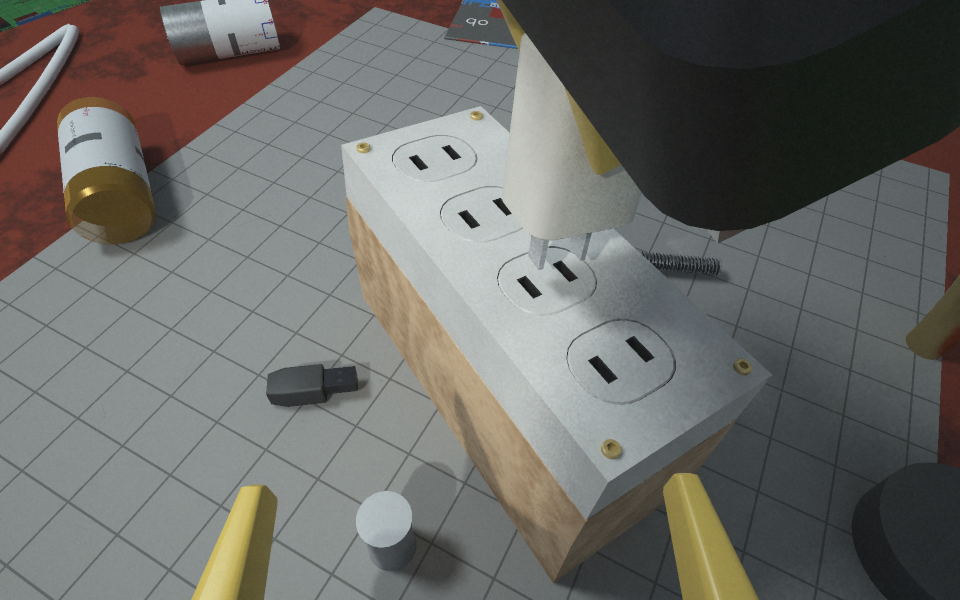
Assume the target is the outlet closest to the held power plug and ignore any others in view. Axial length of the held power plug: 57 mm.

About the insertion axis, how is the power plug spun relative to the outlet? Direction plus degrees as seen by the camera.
CW 11°
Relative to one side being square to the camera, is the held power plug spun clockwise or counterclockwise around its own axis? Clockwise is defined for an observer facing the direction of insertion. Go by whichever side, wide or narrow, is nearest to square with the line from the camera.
Counterclockwise
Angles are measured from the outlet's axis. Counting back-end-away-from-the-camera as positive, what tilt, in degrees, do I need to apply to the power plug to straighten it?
-6 degrees
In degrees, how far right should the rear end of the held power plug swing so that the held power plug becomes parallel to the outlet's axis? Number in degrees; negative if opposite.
+2
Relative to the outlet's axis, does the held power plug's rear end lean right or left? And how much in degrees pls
Left, 2 degrees
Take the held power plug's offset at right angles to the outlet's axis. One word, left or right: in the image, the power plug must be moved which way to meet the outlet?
left
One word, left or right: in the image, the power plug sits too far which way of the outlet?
right
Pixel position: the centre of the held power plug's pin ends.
[556, 258]
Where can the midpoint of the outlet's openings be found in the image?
[547, 278]
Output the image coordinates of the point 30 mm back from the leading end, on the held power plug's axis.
[577, 159]
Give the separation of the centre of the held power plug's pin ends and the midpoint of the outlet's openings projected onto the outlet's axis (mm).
8.4 mm
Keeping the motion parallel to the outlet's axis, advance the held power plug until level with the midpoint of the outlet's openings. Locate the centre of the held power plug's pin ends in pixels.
[550, 279]
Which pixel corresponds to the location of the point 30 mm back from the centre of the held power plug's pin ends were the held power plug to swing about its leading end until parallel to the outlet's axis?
[579, 167]
